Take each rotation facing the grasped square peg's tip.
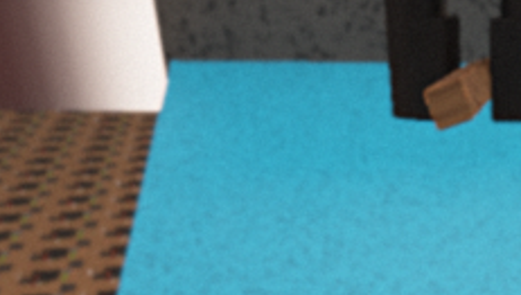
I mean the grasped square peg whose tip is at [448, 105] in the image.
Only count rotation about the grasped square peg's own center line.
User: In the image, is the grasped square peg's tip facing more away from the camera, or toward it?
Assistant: Toward
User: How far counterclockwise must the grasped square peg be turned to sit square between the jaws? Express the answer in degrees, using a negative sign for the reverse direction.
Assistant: -19
